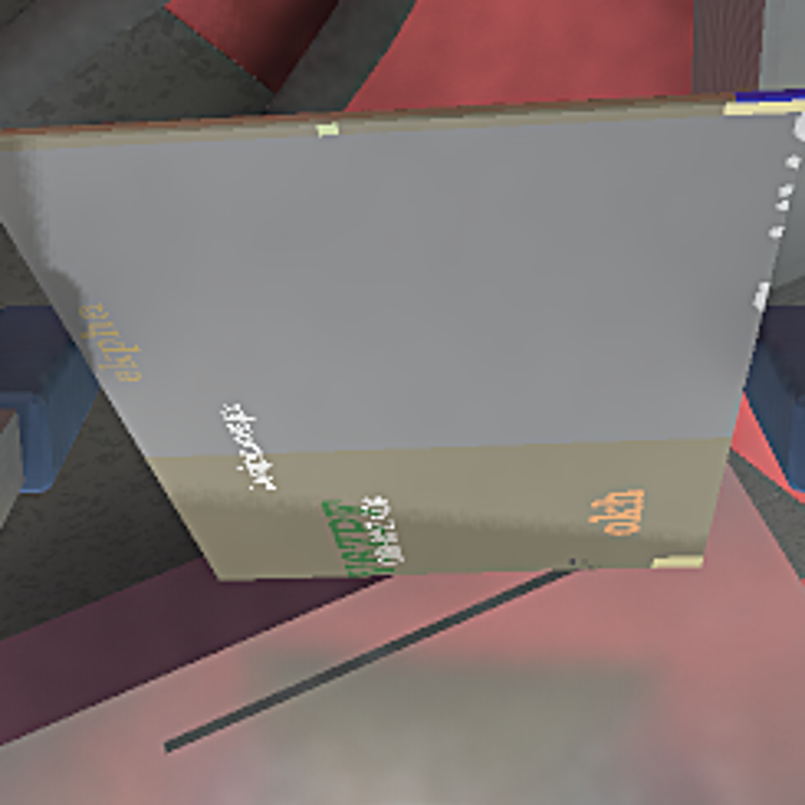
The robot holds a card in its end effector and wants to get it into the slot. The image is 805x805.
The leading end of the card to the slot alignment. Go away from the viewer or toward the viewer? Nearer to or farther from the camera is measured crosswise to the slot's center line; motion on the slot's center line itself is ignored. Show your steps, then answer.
Leading end at [457, 570], slot at [379, 652]
Gap along the axis ≈ 15.5 mm
Pushed straight in, it lands at [457, 616]
Its miss has a component of 31.4 px away from the viewer
Scale that way ≈ 8.07 px/mm
Offset = 31.4 / 8.07 = 3.9 mm
Final answer: Toward

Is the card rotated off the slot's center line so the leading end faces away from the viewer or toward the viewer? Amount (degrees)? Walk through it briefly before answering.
Leading end at [457, 570]
50 mm back along its center line: [421, 371]
If it were straight, that would be at [459, 352]
The difference has a component of 15.7 px toward the viewer
At about 10.5 px/mm, that's 15.7 / 10.5 = 1.5 mm
Its rear end leans asin(1.5 / 50) = 2° that way, so its leading end points away from the viewer
Final answer: 2 deg away

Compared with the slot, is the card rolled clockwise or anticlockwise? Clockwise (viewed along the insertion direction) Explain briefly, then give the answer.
Across its leading end, its midline runs from [232, 576] to [687, 563]
Matched to the slot, that would run from [246, 668] to [659, 475]
So it's rolled about 24° clockwise
Final answer: Clockwise

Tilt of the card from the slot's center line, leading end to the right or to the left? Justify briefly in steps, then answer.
Leading end at [457, 570]
50 mm back along its center line: [421, 371]
If it were straight, that would be at [459, 352]
The difference has a component of 39.3 px to the left
At about 11.97 px/mm, that's 39.3 / 11.97 = 3.3 mm
Its rear end leans asin(3.3 / 50) = 4° that way, so its leading end points to the right
Final answer: Right

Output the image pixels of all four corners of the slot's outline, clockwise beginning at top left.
[170, 739], [572, 561], [577, 570], [174, 750]

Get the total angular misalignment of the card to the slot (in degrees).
4
